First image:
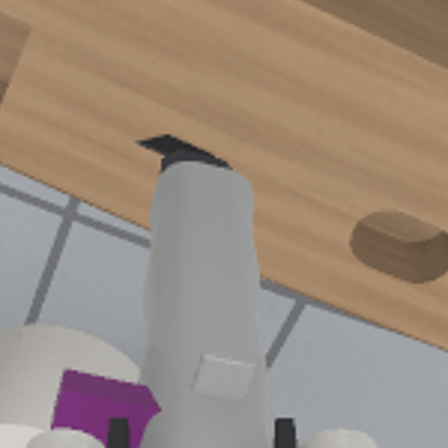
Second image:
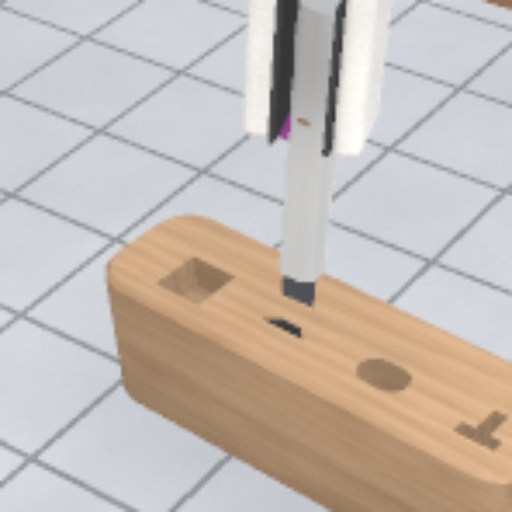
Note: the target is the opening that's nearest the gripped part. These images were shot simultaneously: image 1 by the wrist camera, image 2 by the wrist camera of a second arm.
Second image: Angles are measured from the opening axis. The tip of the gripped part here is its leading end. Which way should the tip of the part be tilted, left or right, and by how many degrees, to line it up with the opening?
Right, 6 degrees
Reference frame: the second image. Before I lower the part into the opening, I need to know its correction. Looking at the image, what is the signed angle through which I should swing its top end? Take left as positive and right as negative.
6°
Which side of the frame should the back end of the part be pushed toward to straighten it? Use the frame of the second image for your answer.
Left
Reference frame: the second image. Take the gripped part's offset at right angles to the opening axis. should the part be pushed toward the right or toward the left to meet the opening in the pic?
toward the left
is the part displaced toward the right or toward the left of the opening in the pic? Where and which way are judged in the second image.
toward the right
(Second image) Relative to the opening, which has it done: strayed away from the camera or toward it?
away
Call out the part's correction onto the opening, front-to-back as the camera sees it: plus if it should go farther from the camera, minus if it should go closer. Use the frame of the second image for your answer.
-2 mm
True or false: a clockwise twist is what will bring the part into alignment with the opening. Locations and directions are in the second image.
True
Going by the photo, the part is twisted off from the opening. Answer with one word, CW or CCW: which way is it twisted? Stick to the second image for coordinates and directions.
CCW
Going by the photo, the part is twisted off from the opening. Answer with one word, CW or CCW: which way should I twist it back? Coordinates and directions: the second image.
CW
